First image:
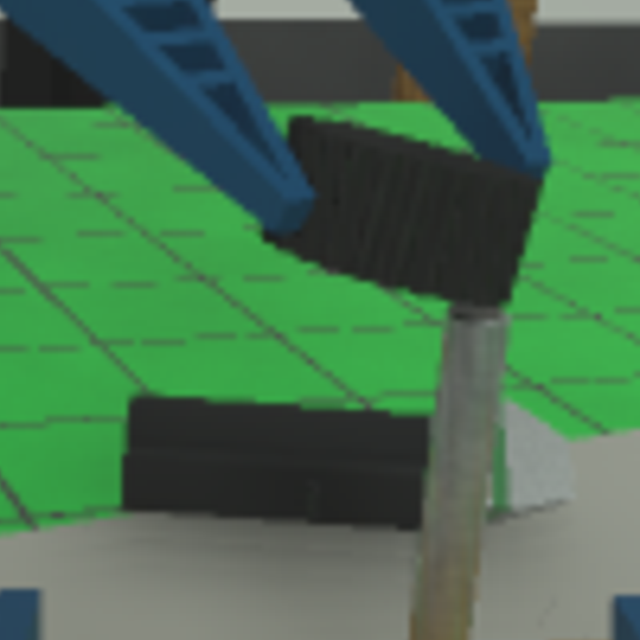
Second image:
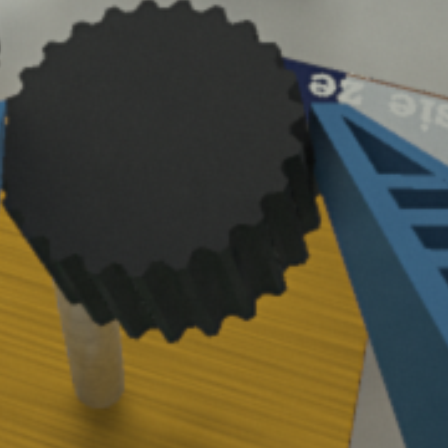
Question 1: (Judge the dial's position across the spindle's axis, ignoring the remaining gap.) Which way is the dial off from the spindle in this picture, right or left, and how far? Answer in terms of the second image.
Right, 12 mm

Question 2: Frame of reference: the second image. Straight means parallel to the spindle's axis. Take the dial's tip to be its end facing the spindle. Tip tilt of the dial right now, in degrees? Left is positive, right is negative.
-12°

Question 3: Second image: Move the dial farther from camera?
Yes

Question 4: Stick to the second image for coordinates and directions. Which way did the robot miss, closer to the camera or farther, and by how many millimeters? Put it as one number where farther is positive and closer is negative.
-6 mm

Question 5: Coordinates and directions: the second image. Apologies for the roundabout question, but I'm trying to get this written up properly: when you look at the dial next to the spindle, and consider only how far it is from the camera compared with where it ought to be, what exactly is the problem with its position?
It's too close to the camera
